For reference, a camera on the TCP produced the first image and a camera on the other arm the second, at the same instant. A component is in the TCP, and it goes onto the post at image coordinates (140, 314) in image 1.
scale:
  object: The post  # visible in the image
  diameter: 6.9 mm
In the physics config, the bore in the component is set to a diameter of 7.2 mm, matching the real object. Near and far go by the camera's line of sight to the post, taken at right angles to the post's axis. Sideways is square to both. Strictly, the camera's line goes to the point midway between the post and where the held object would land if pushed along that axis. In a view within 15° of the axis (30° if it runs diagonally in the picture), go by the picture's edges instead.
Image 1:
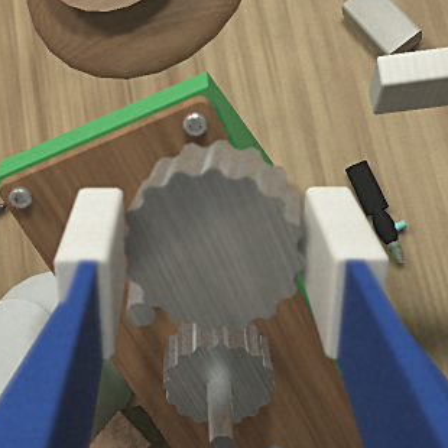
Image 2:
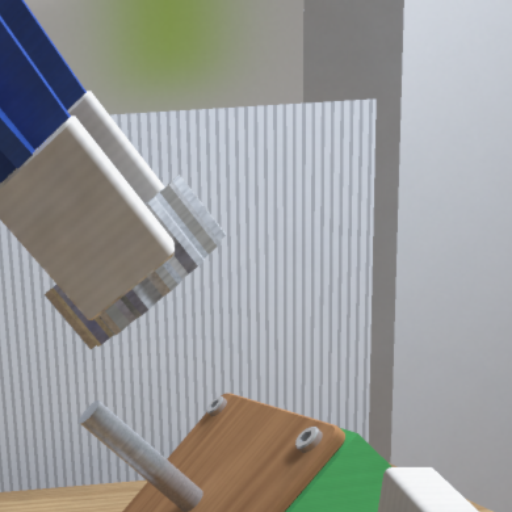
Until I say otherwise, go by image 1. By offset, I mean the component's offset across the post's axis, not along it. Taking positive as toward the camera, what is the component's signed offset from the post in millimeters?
+34.7 mm

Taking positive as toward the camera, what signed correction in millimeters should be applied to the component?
-34.7 mm

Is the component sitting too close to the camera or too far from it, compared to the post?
Too close

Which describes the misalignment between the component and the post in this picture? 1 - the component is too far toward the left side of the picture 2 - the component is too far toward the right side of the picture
2

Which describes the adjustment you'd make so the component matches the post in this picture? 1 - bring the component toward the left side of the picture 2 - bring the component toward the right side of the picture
1

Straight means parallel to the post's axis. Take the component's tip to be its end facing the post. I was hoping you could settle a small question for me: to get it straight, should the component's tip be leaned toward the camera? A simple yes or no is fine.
Yes

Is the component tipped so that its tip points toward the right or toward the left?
Its tip points toward the right.

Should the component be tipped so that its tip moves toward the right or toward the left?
Its tip should move toward the left.

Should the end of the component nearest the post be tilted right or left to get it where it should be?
left
